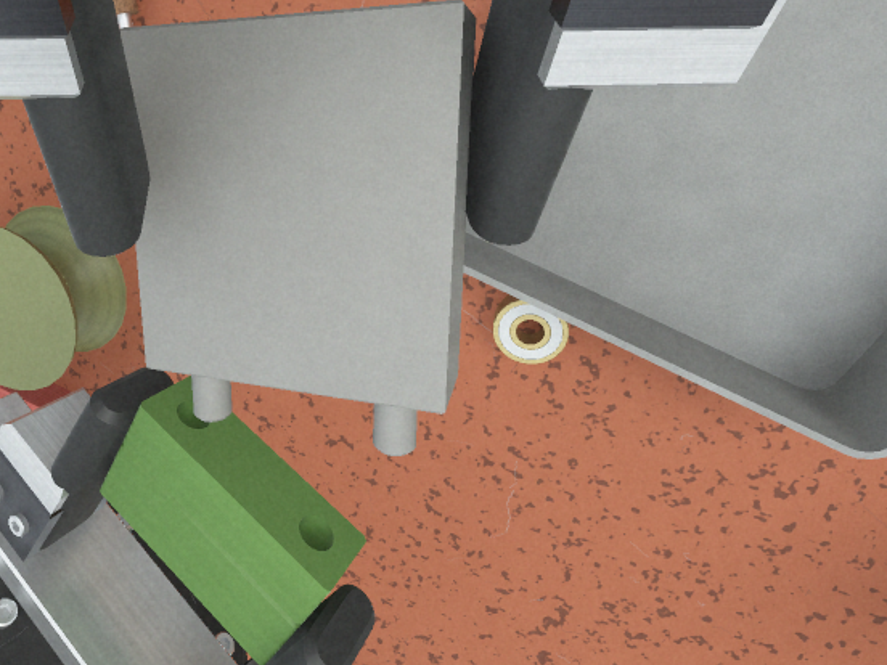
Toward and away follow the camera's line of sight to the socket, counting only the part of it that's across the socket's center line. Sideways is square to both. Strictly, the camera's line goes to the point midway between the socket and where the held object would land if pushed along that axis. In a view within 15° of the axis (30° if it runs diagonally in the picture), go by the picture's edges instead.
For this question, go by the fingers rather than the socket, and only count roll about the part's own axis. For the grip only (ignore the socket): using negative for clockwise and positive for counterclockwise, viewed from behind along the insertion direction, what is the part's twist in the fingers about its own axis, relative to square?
-24°

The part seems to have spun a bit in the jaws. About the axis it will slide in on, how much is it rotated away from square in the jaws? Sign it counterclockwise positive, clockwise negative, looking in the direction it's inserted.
-24°

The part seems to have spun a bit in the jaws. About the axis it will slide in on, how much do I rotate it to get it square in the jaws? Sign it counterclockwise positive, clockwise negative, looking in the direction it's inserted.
24°

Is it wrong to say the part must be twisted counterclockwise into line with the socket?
Yes

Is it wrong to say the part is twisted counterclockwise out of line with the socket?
No

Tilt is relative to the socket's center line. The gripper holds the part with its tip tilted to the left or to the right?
The tip is tilted to the right.

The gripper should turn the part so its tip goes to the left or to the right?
So the tip goes to the left.

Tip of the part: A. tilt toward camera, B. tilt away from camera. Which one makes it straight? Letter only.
B

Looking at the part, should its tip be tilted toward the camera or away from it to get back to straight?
away

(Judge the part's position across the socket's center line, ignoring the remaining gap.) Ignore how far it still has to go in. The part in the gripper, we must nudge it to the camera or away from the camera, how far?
Away from the camera, 5.1 mm.

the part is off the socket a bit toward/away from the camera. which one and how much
toward, 5.1 mm

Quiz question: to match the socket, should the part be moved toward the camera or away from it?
Away from it
